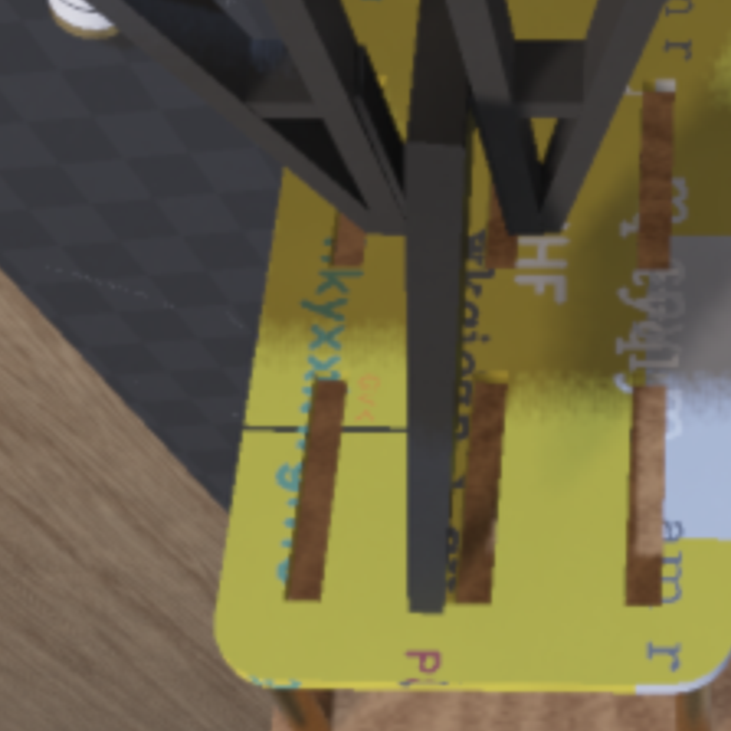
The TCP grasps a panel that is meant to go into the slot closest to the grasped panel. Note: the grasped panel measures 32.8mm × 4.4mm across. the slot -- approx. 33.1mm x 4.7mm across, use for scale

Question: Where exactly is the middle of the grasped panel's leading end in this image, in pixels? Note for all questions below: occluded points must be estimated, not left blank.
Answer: (435, 491)
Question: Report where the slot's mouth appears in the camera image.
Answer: (481, 484)
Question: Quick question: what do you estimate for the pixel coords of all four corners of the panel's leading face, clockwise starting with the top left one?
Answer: (427, 375), (461, 378), (444, 615), (407, 613)
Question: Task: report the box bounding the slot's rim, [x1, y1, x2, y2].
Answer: [453, 372, 508, 604]
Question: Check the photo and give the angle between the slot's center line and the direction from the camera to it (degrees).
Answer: 27°
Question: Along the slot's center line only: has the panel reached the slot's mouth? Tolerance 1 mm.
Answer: no
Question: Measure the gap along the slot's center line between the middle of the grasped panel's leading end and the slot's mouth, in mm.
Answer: 6 mm
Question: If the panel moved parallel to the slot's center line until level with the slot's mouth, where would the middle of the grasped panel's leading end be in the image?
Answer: (441, 512)
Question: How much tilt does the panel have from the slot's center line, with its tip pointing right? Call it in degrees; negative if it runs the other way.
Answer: -8
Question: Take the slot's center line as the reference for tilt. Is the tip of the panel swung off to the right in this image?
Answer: No.
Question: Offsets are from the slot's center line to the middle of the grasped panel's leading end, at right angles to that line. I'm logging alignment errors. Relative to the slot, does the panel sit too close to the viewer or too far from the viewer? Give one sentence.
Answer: It sits too close to the viewer.
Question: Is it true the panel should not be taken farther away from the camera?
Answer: No
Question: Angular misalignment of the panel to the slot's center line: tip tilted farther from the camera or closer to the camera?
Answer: farther
